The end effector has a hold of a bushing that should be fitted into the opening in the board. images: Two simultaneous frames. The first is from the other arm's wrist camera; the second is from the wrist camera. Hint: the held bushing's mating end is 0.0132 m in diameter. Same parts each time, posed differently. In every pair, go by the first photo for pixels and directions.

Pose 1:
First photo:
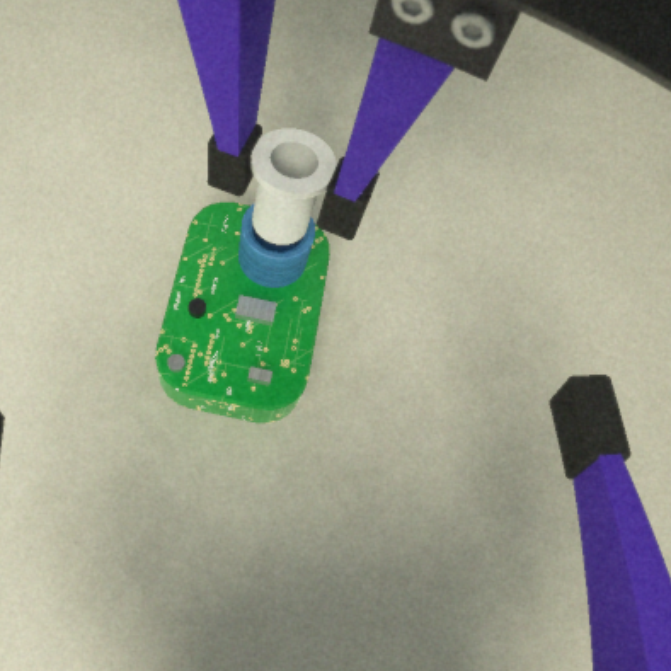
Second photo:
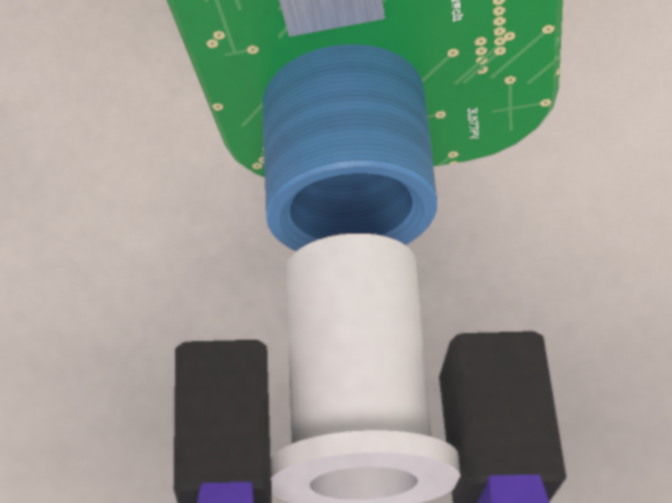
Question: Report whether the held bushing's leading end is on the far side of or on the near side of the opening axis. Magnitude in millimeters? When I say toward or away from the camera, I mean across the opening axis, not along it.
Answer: near side, 4 mm
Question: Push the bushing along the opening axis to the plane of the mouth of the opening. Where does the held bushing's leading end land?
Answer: (276, 240)

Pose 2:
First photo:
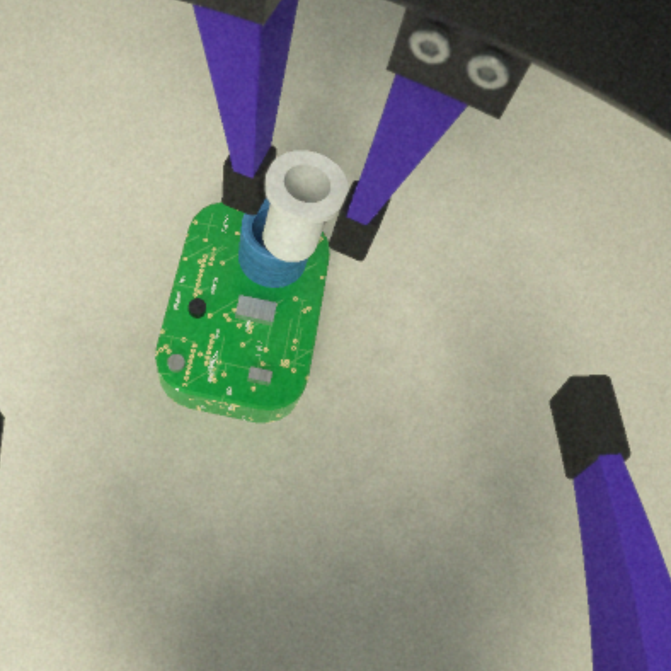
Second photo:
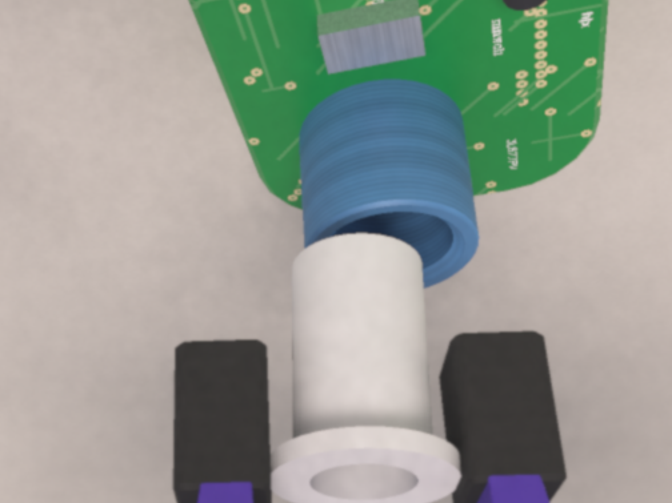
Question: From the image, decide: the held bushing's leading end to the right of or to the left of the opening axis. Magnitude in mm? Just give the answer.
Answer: right, 3 mm
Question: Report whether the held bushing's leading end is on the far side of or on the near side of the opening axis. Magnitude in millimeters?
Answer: near side, 5 mm
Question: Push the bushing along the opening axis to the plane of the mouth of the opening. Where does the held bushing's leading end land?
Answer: (287, 247)

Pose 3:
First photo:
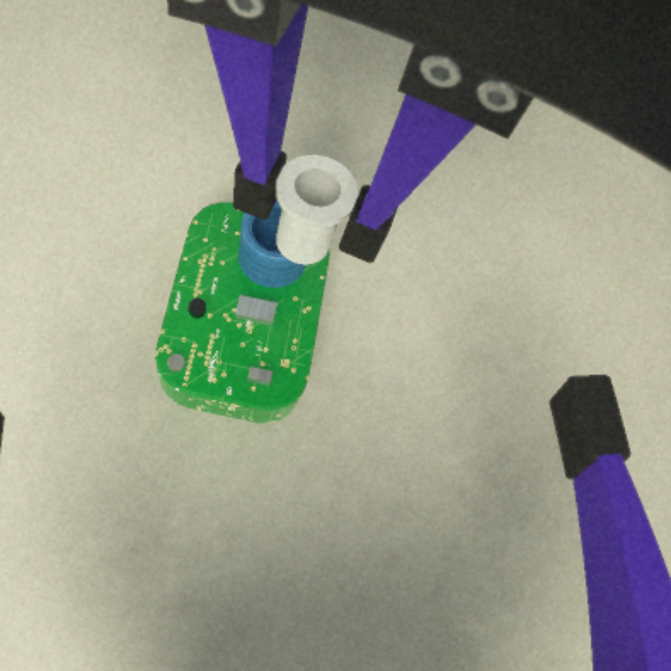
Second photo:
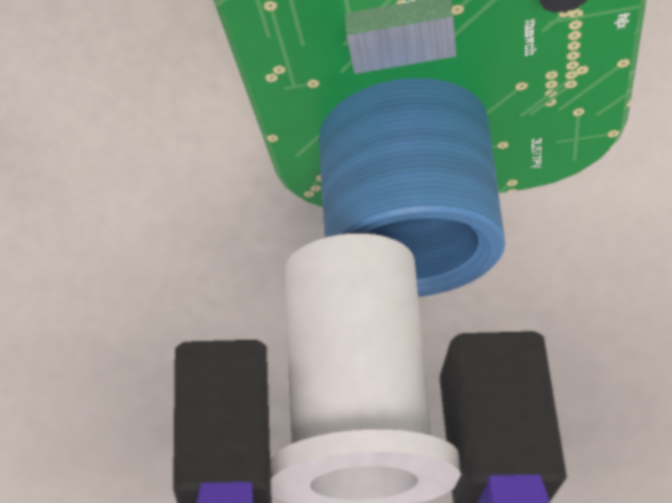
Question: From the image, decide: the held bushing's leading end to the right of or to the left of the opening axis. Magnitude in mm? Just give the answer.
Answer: right, 7 mm
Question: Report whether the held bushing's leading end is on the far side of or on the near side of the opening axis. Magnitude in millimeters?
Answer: near side, 4 mm
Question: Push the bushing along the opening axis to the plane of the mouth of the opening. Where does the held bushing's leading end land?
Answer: (301, 246)
